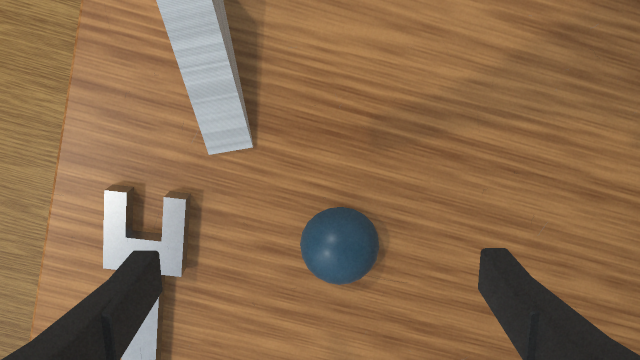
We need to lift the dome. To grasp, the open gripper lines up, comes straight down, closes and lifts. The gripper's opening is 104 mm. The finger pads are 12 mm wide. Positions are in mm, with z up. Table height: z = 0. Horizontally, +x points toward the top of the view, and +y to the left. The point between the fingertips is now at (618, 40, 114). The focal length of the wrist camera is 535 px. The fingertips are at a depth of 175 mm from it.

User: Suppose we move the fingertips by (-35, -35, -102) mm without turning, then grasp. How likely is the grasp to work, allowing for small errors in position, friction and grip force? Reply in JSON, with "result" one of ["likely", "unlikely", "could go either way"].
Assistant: {"result": "could go either way"}
